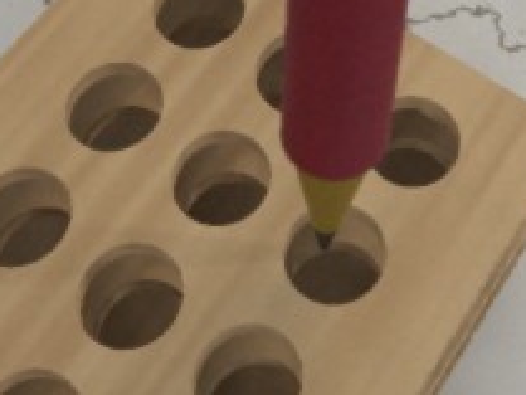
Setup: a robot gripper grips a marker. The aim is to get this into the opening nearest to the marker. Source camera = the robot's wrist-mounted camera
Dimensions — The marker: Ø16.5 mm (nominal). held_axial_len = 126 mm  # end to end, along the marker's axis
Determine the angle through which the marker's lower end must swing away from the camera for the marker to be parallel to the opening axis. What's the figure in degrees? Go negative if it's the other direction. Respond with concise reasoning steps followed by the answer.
If it were straight, the marker would be seen about 20° from end-on
It's seen about 30° from end-on
Its top leans 30 - 20 = 10° farther from the camera, so its lower end points closer to the camera
=> 10
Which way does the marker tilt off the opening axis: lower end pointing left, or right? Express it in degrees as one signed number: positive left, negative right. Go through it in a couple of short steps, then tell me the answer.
Lower end at [323, 246]
50 mm back along its center line: [341, 63]
If it were straight, that would be at [319, 117]
The difference has a component of 23.9 px right
At about 7.18 px/mm, that's 23.9 / 7.18 = 3.3 mm
Its top leans asin(3.3 / 50) = 4° that way, so its lower end points left
=> 4
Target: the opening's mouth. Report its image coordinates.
[334, 253]
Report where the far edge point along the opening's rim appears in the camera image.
[333, 203]
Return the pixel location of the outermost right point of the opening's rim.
[386, 250]
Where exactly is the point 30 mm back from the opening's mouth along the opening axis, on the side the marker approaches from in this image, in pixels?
[333, 183]
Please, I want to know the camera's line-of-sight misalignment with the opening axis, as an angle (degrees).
19°
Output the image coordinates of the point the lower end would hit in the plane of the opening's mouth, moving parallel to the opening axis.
[323, 250]
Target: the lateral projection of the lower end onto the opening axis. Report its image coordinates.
[334, 249]
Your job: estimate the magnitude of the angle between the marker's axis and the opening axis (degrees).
11°
